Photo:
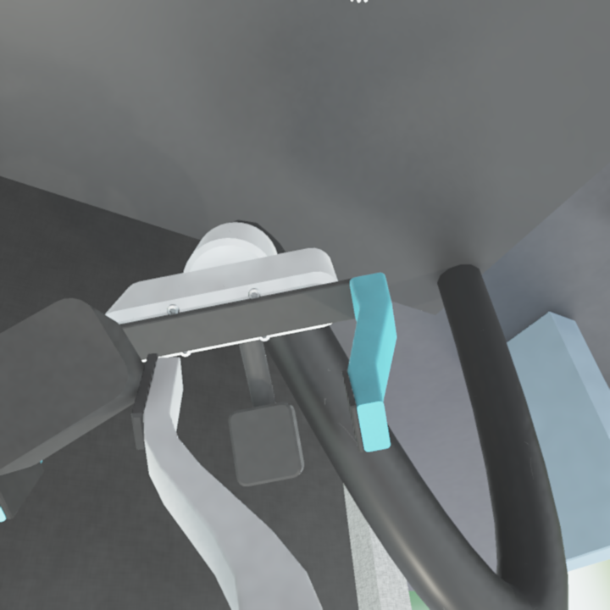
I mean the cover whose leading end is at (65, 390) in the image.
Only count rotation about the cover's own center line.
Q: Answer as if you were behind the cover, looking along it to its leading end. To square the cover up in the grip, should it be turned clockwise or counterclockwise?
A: clockwise
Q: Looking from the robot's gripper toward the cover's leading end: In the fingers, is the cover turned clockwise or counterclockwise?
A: counterclockwise
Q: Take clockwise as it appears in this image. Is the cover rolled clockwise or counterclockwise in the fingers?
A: counterclockwise
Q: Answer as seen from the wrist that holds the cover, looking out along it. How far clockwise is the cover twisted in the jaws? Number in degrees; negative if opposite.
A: -31
